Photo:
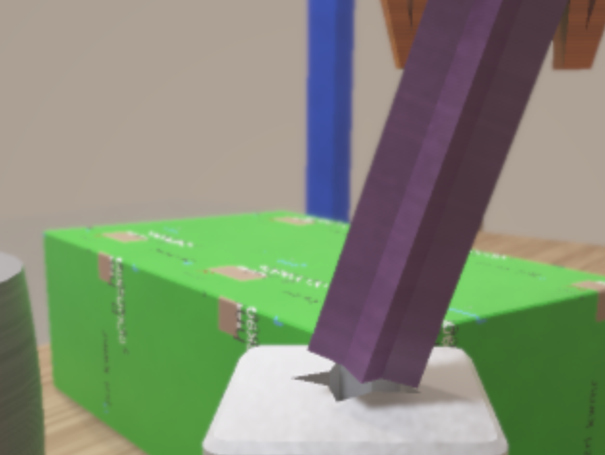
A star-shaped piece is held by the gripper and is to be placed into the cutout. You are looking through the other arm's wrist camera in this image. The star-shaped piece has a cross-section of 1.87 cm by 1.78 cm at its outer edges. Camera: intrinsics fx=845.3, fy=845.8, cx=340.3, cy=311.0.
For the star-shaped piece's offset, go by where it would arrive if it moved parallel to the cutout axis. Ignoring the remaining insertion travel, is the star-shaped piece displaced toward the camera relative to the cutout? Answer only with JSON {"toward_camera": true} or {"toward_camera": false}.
{"toward_camera": true}

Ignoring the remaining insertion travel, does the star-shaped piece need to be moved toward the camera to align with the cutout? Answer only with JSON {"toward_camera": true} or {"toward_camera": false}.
{"toward_camera": false}

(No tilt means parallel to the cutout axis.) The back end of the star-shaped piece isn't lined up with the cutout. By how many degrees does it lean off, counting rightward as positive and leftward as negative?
+19°

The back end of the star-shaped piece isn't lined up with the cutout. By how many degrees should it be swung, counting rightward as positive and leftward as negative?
-19°

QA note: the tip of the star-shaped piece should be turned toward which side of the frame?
Right
